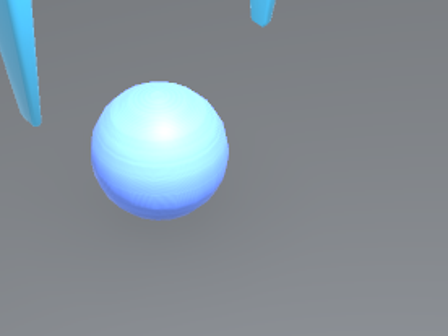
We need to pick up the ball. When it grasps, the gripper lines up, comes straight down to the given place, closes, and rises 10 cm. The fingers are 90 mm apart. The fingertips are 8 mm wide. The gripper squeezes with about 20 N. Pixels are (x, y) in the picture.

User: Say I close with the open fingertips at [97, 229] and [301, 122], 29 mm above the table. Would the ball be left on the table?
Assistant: Yes
